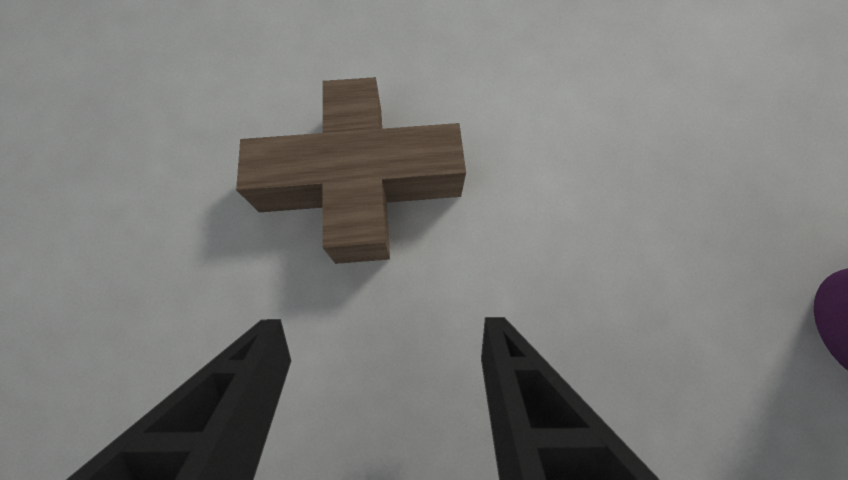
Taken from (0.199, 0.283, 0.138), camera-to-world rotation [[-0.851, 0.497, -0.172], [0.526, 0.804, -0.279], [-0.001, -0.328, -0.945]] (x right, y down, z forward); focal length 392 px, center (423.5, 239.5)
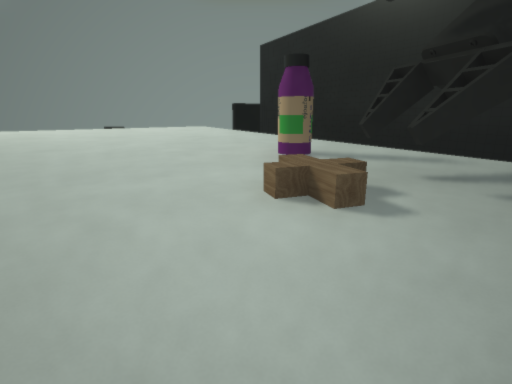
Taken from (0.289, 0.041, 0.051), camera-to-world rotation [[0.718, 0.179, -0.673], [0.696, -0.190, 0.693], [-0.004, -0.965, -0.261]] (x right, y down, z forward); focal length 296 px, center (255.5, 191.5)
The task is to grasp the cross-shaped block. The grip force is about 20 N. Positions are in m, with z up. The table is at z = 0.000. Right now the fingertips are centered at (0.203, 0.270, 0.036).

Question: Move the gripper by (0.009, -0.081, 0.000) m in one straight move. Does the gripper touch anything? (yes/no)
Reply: no

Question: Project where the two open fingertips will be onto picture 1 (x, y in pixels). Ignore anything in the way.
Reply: (147, 127) and (310, 125)

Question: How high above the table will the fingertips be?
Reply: 0.036 m
